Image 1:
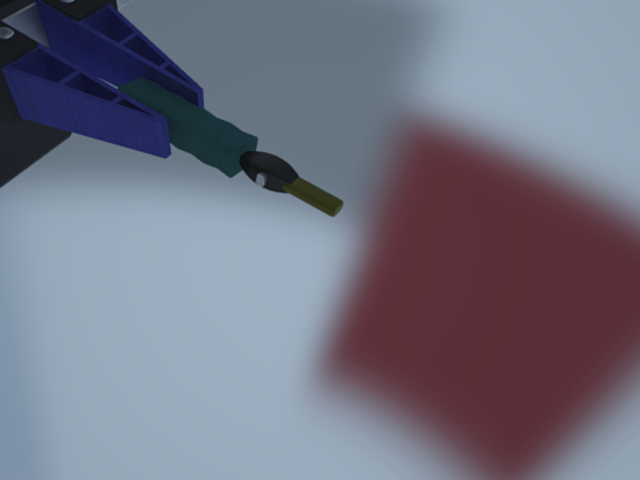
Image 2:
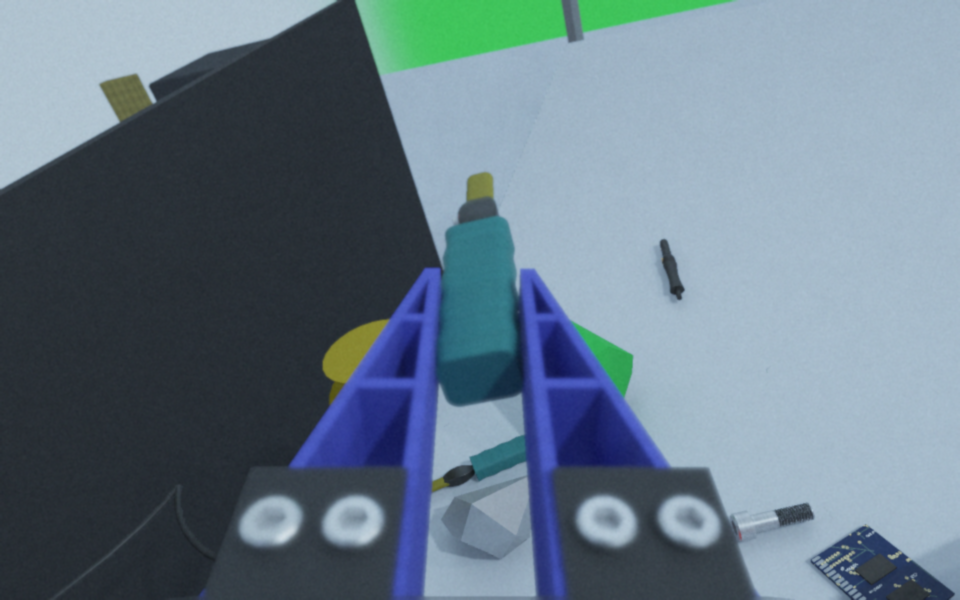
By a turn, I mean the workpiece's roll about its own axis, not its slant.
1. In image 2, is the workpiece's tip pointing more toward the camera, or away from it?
away
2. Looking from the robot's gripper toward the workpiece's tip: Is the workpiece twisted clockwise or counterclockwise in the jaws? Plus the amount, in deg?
14° counterclockwise
